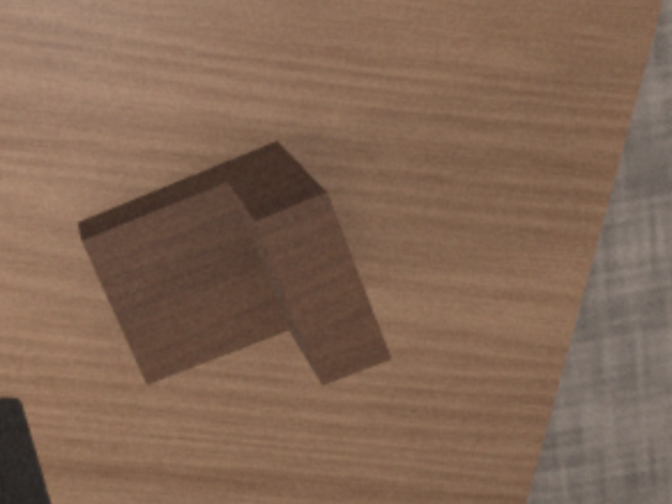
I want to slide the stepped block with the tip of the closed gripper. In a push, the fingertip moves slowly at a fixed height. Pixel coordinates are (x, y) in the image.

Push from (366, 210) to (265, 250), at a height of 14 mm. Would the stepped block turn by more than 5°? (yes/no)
no

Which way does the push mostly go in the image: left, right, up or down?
left
